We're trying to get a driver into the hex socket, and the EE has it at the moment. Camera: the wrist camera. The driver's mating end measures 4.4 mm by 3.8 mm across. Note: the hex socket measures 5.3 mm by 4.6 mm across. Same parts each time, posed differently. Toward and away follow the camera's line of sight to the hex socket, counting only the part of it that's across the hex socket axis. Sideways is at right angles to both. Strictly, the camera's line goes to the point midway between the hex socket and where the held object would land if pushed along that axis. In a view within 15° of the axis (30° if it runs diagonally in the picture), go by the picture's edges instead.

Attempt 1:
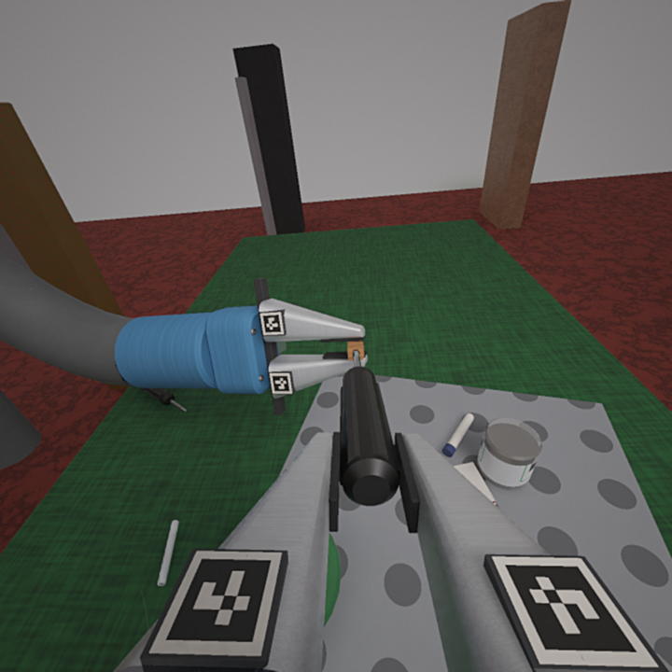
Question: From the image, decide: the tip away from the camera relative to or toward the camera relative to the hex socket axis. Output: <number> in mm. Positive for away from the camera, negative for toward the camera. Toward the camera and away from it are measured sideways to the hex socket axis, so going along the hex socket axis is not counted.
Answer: -2.9
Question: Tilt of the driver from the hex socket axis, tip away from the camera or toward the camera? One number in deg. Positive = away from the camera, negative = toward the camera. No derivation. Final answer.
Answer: -2.3

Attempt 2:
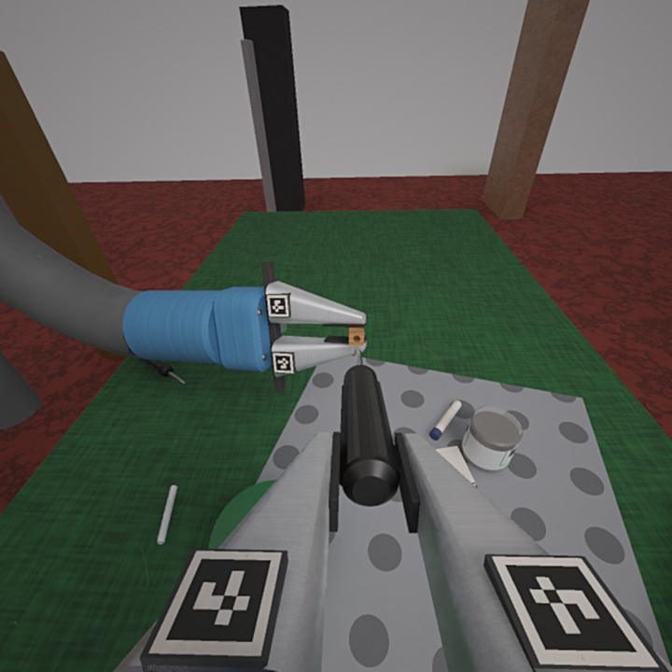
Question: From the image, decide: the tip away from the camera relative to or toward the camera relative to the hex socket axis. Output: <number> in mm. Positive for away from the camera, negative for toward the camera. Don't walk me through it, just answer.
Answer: 0.0
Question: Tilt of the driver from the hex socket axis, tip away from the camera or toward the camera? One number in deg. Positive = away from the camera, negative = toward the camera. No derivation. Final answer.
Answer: 0.0

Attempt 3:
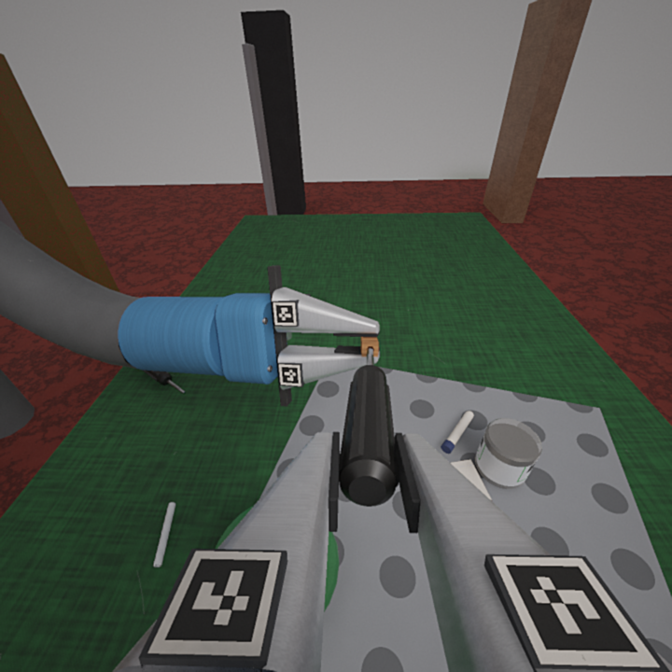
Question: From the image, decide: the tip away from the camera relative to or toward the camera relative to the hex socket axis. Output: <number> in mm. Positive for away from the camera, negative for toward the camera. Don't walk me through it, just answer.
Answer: -1.4

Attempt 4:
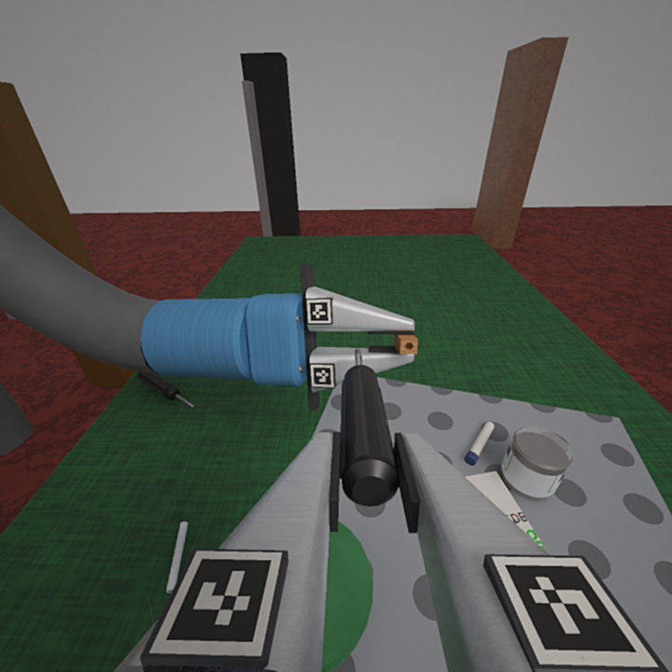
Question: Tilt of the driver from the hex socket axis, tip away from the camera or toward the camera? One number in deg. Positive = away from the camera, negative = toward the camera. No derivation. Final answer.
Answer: -3.6

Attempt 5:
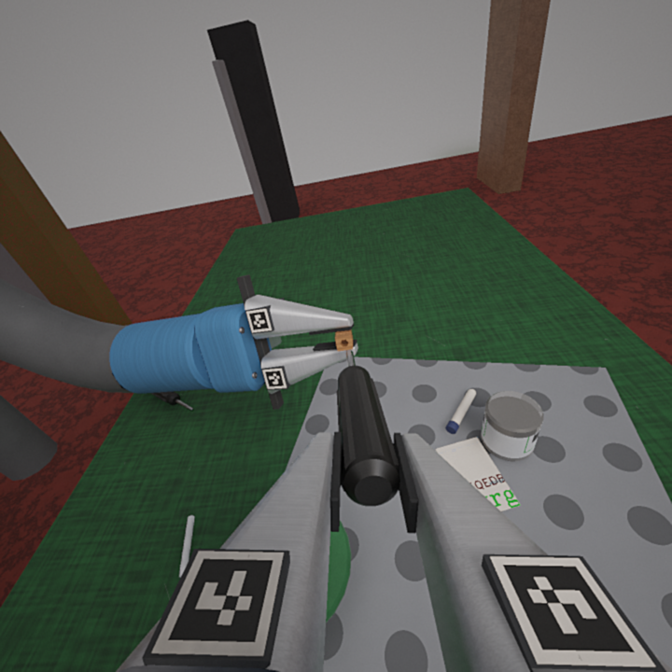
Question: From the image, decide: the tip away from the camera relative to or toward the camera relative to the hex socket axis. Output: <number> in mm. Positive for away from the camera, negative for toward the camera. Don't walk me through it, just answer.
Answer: 2.0
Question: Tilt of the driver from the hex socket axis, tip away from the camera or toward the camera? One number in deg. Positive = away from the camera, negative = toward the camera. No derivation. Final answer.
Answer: 0.4

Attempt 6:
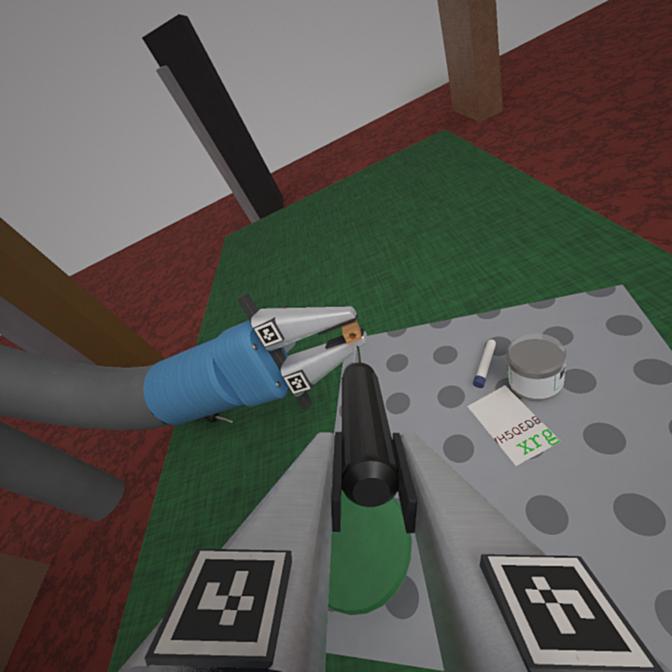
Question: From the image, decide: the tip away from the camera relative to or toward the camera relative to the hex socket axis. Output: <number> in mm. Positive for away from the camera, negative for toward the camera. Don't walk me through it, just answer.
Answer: -0.1
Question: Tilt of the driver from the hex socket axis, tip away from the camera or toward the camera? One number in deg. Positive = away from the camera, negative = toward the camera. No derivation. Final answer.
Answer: 3.1

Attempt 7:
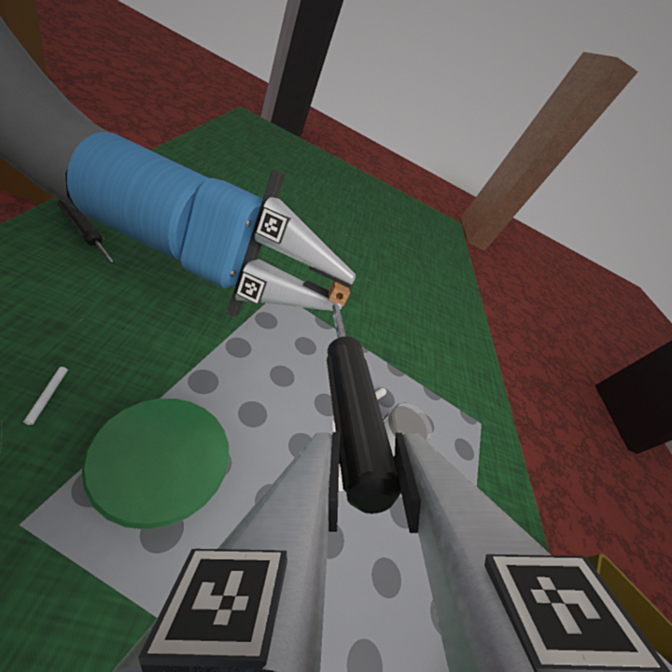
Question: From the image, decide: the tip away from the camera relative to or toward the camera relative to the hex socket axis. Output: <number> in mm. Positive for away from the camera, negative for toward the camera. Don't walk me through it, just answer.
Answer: -1.4
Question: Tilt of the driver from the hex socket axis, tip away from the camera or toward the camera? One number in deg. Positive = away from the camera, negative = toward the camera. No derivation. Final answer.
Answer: -10.6

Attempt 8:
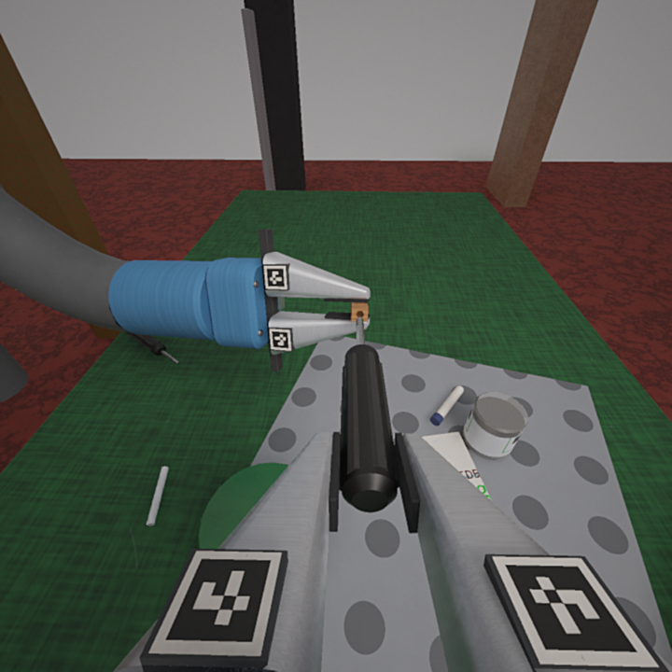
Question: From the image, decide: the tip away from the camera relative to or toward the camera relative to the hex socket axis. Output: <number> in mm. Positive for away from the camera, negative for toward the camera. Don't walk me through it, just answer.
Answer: -1.4
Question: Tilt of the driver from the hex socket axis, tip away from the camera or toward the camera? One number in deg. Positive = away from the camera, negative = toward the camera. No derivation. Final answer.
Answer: -9.9
